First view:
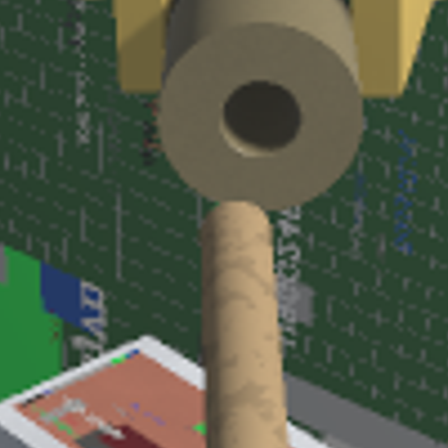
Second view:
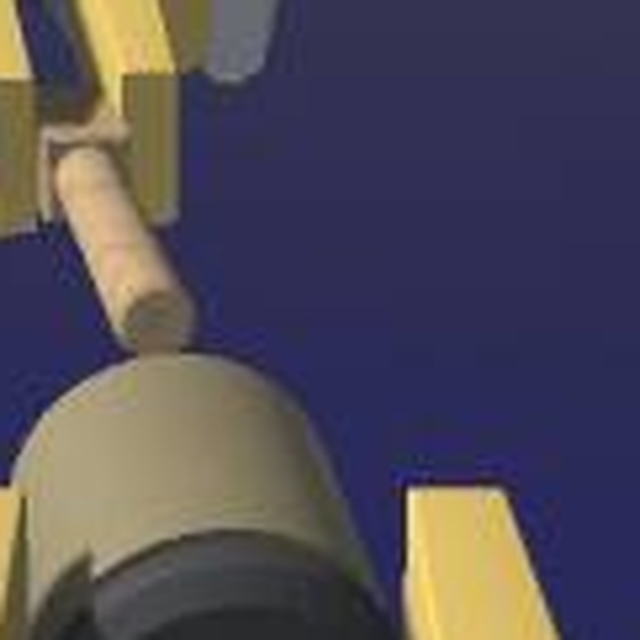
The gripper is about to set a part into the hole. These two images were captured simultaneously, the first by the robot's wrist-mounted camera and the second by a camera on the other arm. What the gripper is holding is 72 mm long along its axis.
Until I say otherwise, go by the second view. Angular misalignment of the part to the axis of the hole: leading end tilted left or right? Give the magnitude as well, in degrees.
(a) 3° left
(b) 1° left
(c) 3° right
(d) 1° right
c
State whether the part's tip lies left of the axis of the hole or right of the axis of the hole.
Right
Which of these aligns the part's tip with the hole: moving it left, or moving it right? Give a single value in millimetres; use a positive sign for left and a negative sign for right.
3
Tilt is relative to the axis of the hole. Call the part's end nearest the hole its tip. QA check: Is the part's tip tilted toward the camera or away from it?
The tip is tilted 5° toward the camera.
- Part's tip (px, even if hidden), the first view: [235, 228]
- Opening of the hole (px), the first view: [260, 119]
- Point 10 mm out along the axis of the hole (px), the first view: [260, 155]
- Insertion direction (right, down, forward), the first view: [0.03, -0.40, 0.92]
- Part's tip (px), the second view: [157, 324]
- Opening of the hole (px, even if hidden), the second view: [170, 502]
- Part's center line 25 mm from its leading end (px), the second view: [117, 239]
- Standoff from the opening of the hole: 29 mm
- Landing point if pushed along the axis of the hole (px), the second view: [203, 490]
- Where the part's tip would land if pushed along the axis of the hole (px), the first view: [238, 113]
